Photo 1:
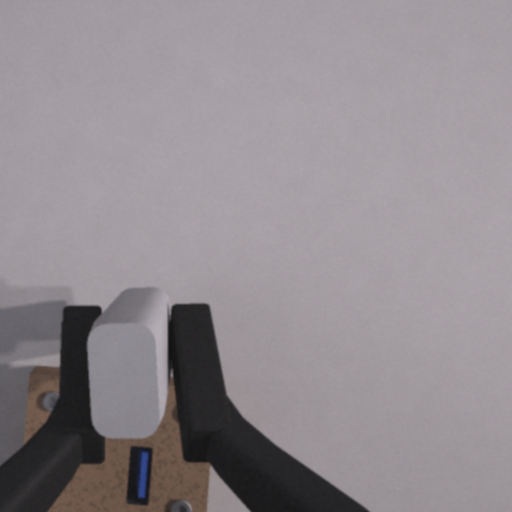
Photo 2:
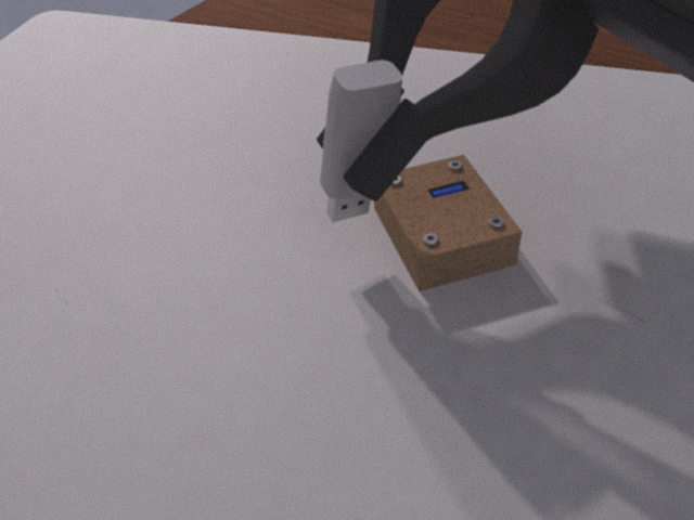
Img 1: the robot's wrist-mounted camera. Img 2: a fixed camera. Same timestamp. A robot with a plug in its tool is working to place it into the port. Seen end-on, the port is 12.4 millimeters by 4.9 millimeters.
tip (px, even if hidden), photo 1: (149, 321)
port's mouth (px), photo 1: (139, 475)
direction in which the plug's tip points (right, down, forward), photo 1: [0.16, -0.08, 0.98]
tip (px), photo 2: (347, 213)
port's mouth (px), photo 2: (448, 189)
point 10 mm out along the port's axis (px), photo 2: (450, 162)
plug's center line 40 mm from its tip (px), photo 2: (363, 103)
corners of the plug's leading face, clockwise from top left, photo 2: (325, 212), (362, 203), (368, 213), (332, 223)
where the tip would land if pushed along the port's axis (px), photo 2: (347, 215)
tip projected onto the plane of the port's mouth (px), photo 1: (148, 321)

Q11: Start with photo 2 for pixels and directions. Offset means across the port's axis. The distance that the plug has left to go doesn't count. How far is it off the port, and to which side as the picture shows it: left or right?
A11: 30.7 mm to the left

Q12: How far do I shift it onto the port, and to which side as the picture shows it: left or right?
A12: 30.7 mm to the right

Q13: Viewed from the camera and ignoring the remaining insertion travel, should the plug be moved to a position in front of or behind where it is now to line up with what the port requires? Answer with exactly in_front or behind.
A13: behind

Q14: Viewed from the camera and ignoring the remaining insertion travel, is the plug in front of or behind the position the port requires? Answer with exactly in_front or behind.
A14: in_front

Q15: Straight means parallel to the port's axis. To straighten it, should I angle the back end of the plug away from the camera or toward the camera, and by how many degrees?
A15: Away from the camera, 5 degrees

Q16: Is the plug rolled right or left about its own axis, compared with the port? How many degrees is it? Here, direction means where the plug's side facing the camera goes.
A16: right, 7°

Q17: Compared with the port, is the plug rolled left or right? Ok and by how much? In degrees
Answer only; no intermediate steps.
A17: right, 7°

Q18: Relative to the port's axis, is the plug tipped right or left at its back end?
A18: right

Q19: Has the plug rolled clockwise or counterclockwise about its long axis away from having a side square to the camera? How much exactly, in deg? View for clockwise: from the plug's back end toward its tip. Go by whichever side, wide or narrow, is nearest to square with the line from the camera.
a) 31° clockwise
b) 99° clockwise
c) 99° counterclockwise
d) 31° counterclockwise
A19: d

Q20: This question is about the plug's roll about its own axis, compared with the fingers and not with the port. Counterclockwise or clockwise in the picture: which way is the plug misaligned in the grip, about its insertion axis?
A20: counterclockwise
